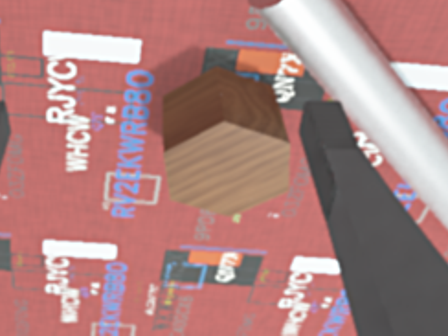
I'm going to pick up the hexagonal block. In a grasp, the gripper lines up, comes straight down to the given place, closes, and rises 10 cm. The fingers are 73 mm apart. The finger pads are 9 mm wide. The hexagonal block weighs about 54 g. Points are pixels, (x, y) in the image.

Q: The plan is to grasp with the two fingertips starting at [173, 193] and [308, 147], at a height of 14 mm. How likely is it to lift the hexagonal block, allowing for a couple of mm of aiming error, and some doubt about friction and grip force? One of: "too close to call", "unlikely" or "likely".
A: too close to call
